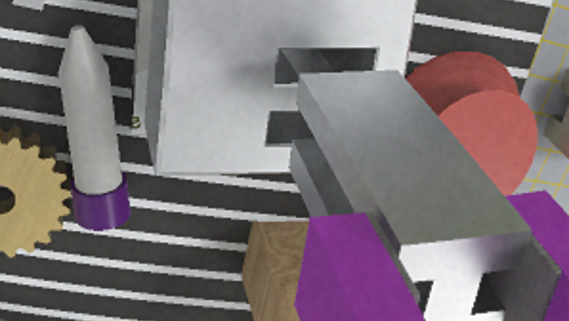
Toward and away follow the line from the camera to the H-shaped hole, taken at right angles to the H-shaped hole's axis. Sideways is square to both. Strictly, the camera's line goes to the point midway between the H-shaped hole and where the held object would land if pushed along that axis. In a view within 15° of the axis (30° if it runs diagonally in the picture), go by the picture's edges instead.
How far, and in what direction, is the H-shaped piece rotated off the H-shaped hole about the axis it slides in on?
2 degrees counterclockwise
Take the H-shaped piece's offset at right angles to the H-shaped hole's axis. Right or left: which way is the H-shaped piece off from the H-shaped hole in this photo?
It's off to the right.
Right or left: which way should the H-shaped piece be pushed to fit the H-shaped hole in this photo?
It should be pushed to the left.
